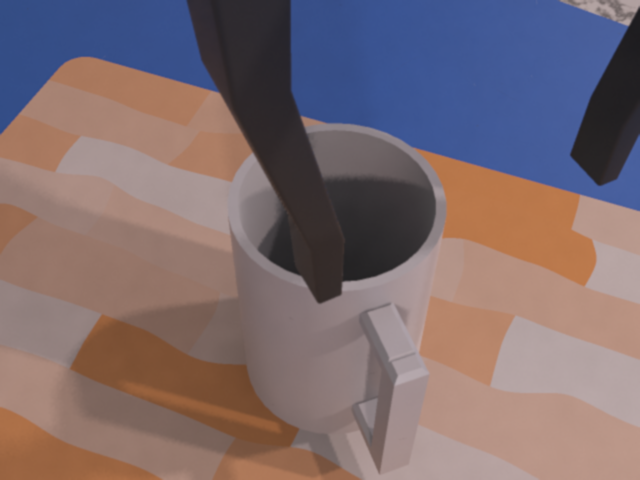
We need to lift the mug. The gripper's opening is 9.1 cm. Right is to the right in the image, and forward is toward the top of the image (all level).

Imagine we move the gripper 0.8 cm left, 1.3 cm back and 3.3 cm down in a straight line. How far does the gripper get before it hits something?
All the way
